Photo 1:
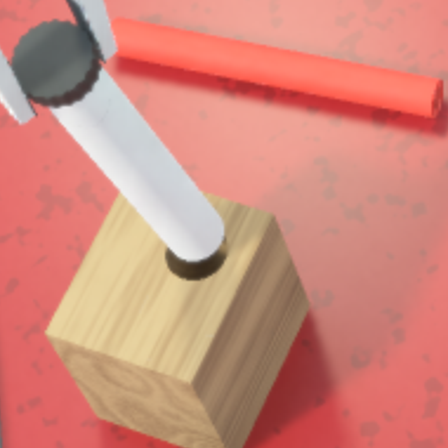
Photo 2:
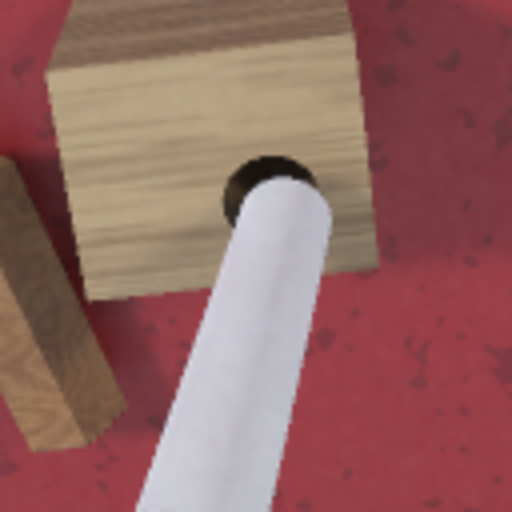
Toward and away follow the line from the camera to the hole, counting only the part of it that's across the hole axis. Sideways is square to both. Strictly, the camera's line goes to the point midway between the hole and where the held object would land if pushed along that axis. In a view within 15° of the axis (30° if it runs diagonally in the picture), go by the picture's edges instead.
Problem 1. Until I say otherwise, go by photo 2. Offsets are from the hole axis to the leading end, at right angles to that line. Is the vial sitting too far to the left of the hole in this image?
No
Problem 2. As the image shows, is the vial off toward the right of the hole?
Yes
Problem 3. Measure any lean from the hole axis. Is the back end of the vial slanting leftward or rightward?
It slants leftward.
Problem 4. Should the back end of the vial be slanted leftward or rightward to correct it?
It should be slanted rightward.
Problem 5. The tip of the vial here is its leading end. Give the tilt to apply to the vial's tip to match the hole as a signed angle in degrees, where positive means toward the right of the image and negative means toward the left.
-8°
